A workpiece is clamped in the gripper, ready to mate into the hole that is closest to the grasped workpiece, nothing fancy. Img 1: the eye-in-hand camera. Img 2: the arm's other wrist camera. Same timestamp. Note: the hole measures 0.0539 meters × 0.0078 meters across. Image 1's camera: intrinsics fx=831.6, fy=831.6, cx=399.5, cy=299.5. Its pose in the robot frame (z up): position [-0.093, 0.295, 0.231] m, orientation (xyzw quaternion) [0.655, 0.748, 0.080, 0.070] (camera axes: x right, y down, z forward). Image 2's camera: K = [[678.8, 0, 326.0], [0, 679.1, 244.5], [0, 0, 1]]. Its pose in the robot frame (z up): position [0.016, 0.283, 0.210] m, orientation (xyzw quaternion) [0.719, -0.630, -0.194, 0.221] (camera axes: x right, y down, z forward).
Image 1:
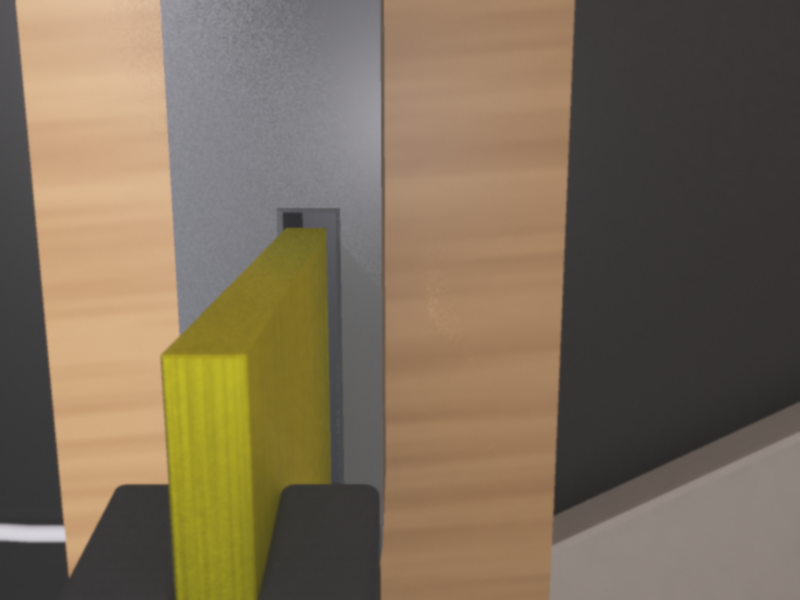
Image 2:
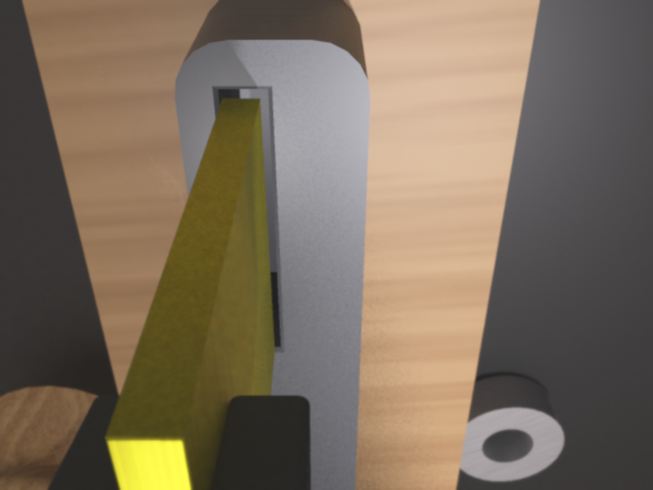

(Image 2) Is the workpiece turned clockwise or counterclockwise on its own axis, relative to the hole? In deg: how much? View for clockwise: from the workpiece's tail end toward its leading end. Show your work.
Across its leading end, its midline runs from (235, 240) to (268, 240)
Matched to the hole, that would run from (235, 240) to (268, 240)
So it's rolled about 0°
So: 0°
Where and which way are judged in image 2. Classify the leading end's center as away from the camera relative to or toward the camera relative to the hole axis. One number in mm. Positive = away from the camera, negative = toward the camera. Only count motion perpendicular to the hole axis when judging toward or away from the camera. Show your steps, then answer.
Image 2: leading end at (251, 240), hole at (253, 236)
Image 1: leading end at (310, 400), hole at (312, 390)
Let g be the gap along the axis, d the offset away from image 2's camera, and s the offset to the right in image 2
s ≈ -0.1 mm
In image 2 it looks 0.7 mm out along the axis: 0.56 g + 0.83 d = 0.7
In image 1 it looks 1.6 mm out along the axis: 0.33 g - 0.94 d + 0.12 s = 1.6
Solving: g = 2.5 mm, d = -0.8 mm
So: -0.8
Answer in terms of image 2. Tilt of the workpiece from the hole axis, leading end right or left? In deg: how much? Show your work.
Leading end at (251, 240)
30 mm back along its center line: (230, 362)
If it were straight, that would be at (231, 363)
The difference has a component of 1.1 px left
At about 7.38 px/mm, that's 1.1 / 7.38 = 0.1 mm
Its tail end leans asin(0.1 / 30) = 0° that way
So: 0°
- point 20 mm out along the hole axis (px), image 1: (296, 439)
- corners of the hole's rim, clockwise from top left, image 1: (281, 213), (335, 213), (340, 552), (291, 552)
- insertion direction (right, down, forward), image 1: [0.00, -0.21, 0.98]
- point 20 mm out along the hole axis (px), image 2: (241, 309)
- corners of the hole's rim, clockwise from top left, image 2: (217, 90), (267, 90), (280, 349), (241, 349)
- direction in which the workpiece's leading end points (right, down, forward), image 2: [0.00, -0.56, 0.83]
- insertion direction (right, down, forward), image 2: [0.00, -0.56, 0.83]
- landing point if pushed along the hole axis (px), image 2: (253, 232)
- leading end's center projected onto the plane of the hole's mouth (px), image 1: (312, 395)
